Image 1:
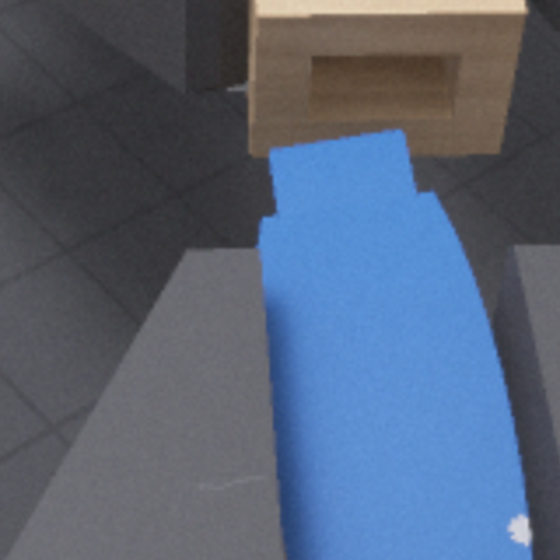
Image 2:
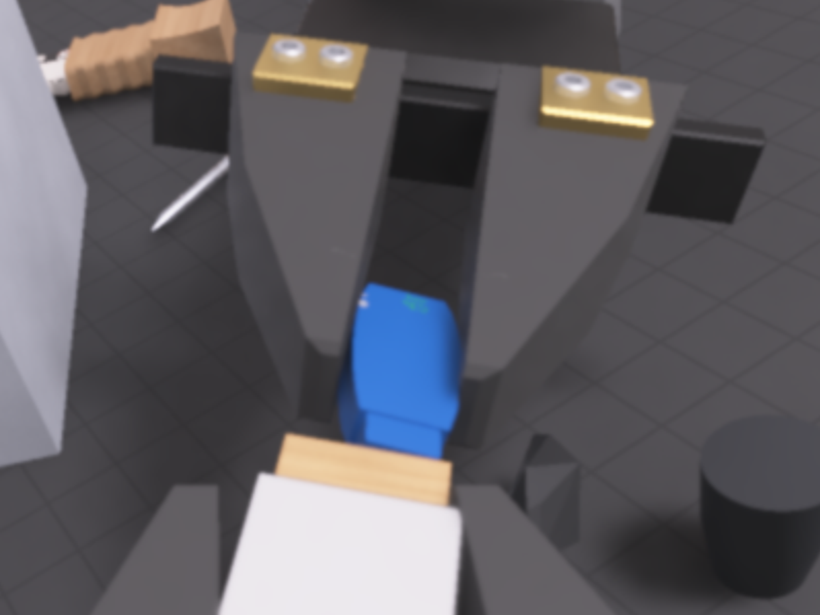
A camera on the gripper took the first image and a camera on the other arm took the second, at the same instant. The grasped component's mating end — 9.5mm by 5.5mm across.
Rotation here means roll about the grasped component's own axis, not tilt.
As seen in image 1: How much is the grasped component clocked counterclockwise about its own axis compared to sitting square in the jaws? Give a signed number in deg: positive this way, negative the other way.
+8
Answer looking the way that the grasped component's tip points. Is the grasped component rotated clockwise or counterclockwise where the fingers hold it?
counterclockwise
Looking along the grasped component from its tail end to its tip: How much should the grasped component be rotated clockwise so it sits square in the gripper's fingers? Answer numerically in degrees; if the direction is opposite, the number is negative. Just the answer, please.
+8
